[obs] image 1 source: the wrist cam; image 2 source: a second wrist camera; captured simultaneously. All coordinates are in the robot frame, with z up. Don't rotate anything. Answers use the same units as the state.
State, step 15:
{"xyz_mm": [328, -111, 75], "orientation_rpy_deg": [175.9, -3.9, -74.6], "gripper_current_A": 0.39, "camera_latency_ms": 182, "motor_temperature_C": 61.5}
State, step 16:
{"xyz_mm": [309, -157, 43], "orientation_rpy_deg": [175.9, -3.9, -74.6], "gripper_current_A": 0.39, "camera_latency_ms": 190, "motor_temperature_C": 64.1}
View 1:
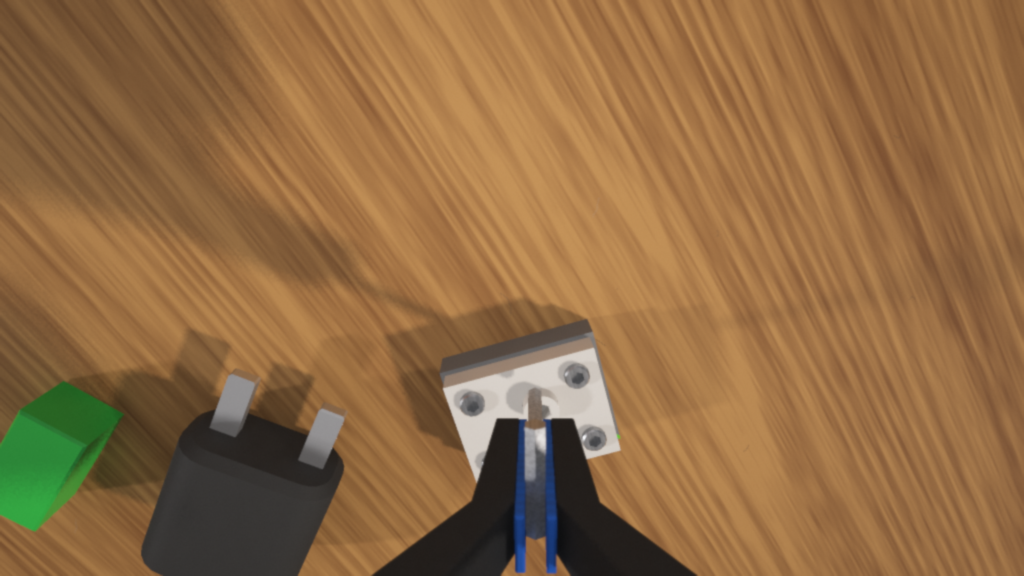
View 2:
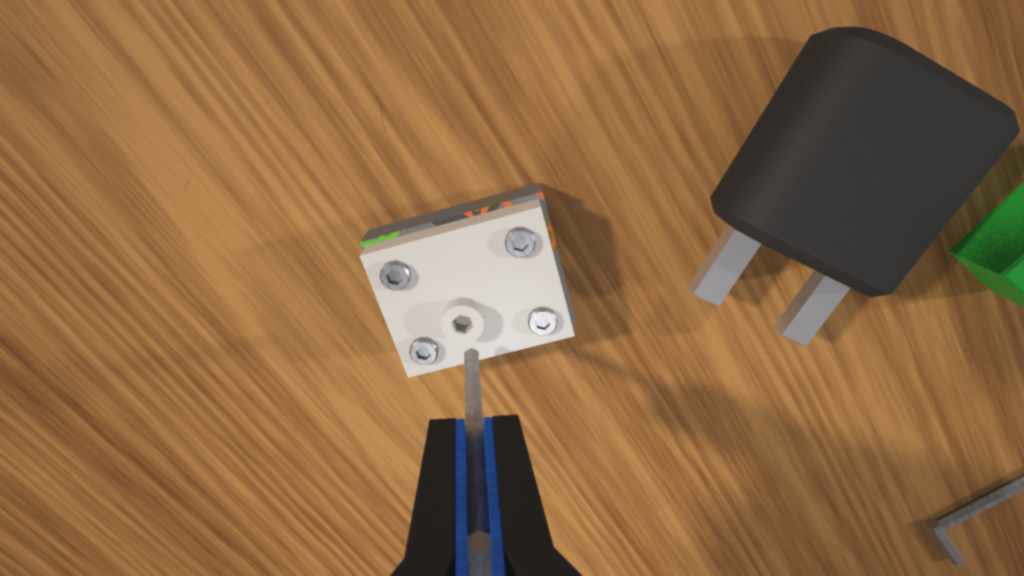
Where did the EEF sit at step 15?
[328, -111, 75]
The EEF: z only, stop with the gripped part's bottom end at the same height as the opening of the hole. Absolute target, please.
[309, -157, 41]
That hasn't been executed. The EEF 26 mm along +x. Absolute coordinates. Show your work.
Now at [309, -157, 43]
Move by [26, 0, 0]
x: 309 + 26 = 335
y: -157 + 0 = -157
z: 43 + 0 = 43
Answer: [335, -157, 43]
